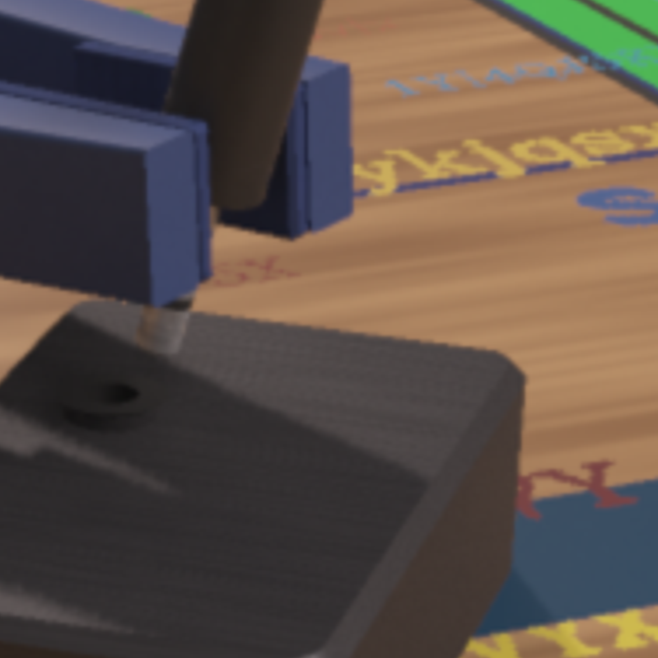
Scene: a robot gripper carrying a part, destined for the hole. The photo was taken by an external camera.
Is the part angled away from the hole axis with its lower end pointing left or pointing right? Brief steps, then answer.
Lower end at [154, 349]
20 mm back along its center line: [227, 107]
If it were straight, that would be at [162, 95]
The difference has a component of 65.2 px right
At about 13.56 px/mm, that's 65.2 / 13.56 = 4.8 mm
Its upper end leans asin(4.8 / 20) = 14° that way, so its lower end points left
Answer: left

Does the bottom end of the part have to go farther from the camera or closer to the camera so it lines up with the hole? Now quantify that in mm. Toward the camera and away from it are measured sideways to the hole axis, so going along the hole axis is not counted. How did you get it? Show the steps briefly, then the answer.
Lower end at [154, 349], hole at [111, 394]
Gap along the axis ≈ 2.3 mm
Pushed straight in, it lands at [153, 378]
Its miss has a component of 16.2 px farther from the camera
Scale that way ≈ 4.93 px/mm
Offset = 16.2 / 4.93 = 3.3 mm
Answer: 3.3 mm closer
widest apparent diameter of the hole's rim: 56 px
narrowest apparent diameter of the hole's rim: 21 px
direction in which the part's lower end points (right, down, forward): [-0.24, 0.82, 0.53]
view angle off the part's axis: 67°
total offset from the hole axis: 4.6 mm
